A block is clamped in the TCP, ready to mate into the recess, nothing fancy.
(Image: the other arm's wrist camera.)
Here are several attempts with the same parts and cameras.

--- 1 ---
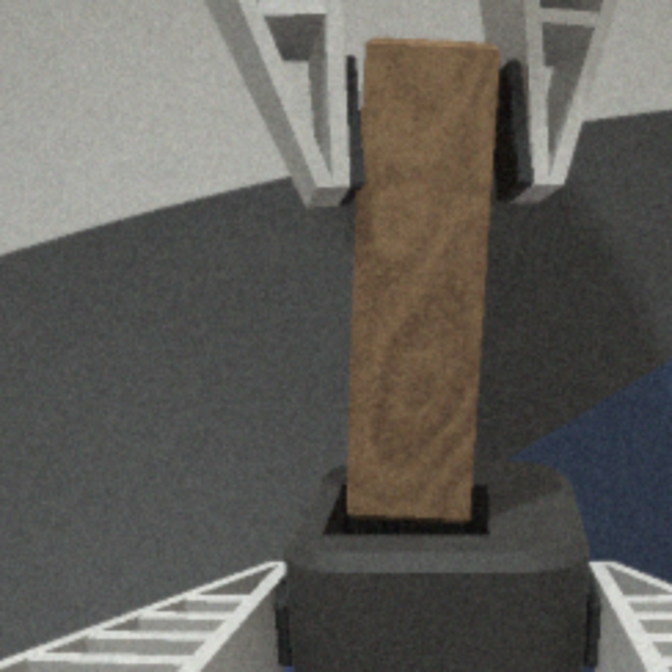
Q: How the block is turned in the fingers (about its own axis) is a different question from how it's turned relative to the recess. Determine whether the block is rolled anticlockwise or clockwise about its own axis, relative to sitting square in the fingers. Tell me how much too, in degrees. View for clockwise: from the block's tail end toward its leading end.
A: 16.3° clockwise

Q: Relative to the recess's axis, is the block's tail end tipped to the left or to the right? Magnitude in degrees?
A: 3.6° right

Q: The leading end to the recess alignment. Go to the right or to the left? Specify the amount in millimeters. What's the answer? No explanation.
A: 0.0 mm

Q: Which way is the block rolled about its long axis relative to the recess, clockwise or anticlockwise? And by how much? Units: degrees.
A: 1.8° anticlockwise

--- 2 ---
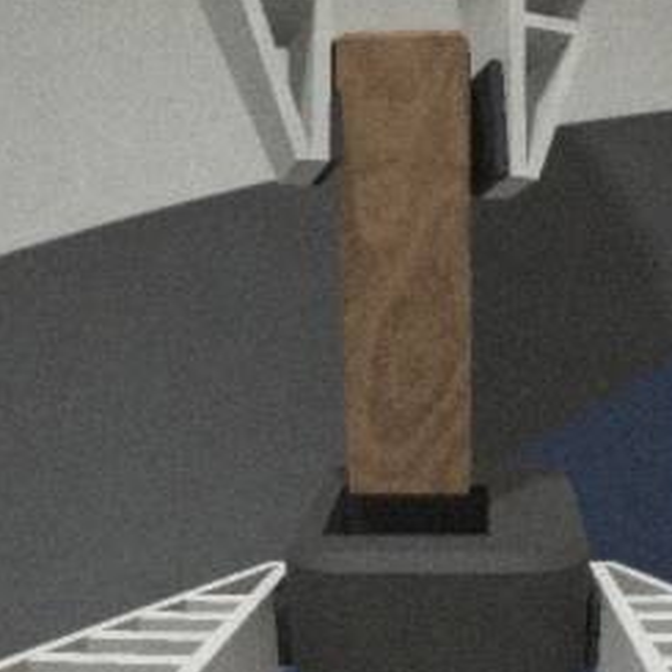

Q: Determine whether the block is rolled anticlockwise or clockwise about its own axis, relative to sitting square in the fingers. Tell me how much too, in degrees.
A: 24.6° clockwise

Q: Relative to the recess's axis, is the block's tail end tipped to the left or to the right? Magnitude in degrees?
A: 0.2° left

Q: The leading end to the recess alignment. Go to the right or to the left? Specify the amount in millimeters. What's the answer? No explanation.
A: 0.5 mm left

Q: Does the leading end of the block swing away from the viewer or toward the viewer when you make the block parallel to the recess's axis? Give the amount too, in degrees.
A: 1.4° toward

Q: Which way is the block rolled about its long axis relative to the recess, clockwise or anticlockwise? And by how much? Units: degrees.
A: 1.2° clockwise

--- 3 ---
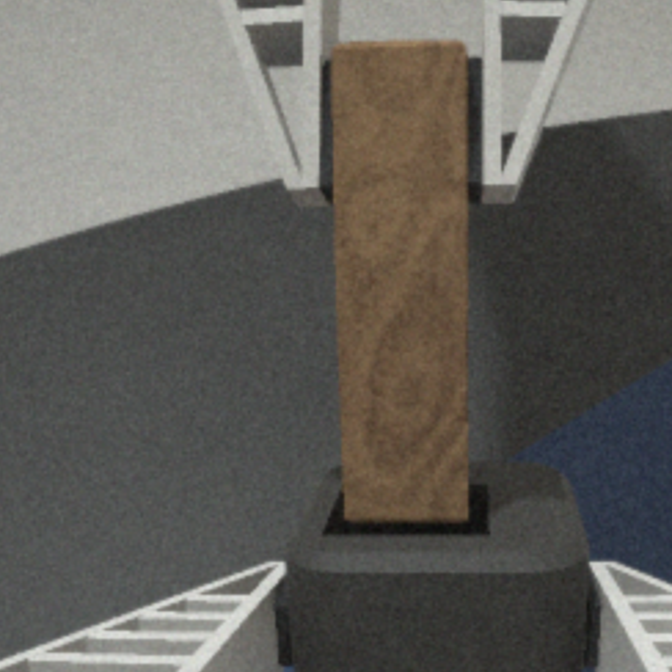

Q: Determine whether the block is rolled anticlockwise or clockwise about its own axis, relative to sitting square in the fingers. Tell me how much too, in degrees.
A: 0.0°

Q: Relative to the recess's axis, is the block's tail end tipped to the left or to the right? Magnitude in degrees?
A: 0.0°

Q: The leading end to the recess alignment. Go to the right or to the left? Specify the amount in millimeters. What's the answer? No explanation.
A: 0.0 mm

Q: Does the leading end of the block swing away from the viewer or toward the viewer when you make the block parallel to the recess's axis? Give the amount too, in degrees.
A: 0.0°

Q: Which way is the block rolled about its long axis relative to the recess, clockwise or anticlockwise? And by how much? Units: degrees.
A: 0.0°

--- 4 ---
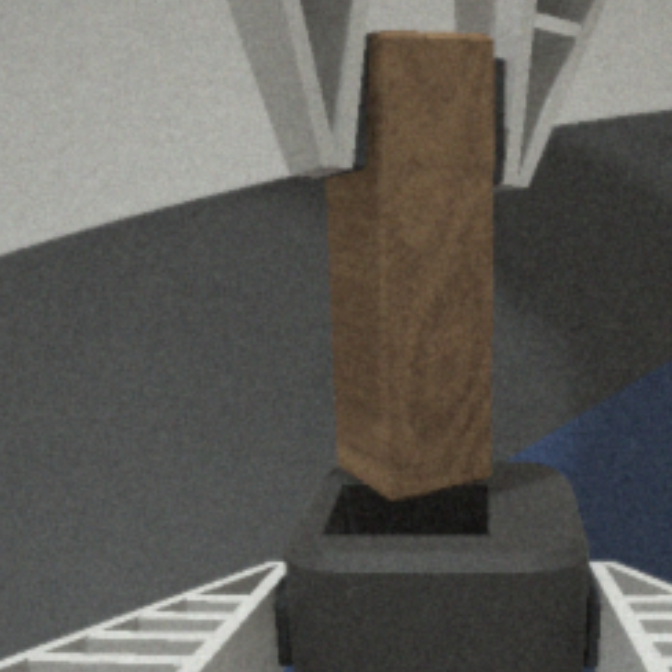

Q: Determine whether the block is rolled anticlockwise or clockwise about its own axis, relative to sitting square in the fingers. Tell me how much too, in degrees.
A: 0.1° clockwise

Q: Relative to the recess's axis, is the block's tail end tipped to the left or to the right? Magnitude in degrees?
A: 0.1° left

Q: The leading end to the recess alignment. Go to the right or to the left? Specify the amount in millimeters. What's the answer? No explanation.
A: 0.5 mm left

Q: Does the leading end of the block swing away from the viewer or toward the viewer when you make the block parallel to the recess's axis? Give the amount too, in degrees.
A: 4.6° toward

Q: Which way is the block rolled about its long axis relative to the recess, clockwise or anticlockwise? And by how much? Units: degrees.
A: 33.8° anticlockwise

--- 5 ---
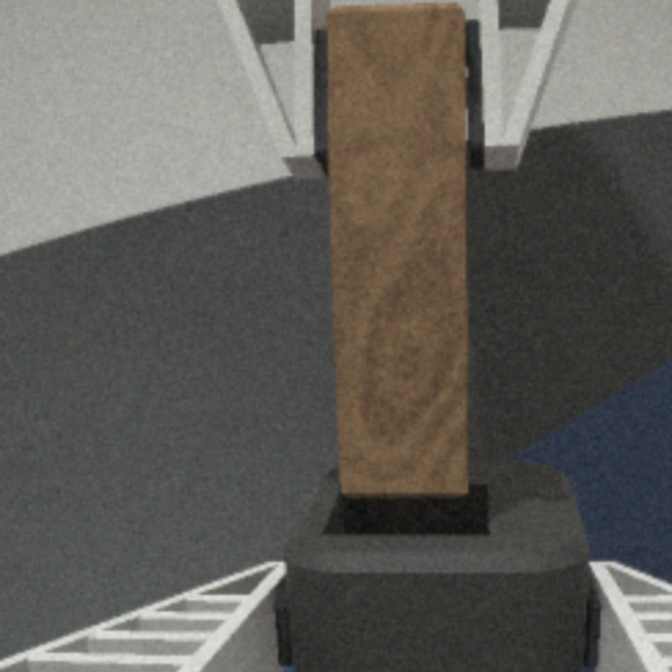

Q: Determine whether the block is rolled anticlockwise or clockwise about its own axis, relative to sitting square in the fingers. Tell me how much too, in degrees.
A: 0.0°

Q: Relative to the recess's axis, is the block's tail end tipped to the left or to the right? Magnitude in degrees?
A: 0.3° left

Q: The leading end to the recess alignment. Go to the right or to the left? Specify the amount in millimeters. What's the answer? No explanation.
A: 0.1 mm right

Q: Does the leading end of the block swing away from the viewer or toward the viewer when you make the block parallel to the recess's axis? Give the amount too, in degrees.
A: 0.0°

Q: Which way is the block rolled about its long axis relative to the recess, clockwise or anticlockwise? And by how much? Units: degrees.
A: 0.0°

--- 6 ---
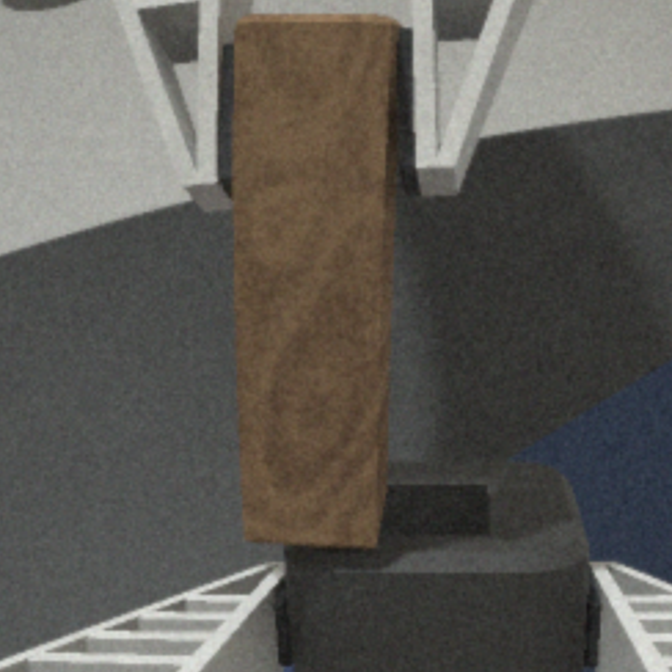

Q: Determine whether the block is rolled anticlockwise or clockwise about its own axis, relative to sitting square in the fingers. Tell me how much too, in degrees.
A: 0.5° clockwise

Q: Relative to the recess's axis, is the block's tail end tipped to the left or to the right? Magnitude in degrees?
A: 2.5° right

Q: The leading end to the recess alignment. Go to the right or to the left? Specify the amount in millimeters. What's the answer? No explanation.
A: 11.0 mm right

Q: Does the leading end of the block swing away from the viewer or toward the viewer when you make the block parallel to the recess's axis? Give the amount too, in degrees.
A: 7.6° toward

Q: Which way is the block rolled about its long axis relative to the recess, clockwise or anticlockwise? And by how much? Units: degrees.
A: 0.0°

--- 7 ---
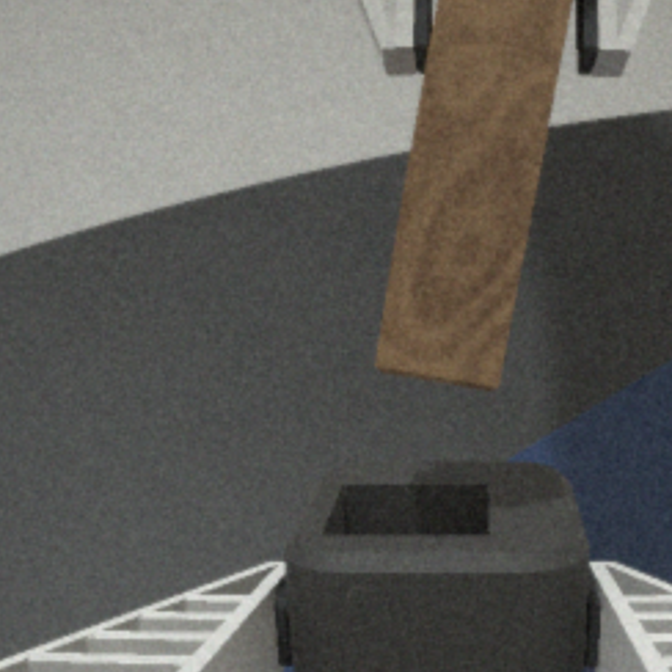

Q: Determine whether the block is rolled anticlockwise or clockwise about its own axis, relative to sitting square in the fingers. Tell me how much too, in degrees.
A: 0.1° clockwise

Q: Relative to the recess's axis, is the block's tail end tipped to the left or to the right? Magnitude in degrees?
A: 10.1° right

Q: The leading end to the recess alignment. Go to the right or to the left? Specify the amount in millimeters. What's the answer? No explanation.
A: 3.7 mm left

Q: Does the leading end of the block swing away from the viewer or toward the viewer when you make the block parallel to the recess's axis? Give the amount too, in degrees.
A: 1.3° toward

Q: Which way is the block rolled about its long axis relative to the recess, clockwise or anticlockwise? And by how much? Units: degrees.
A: 0.0°
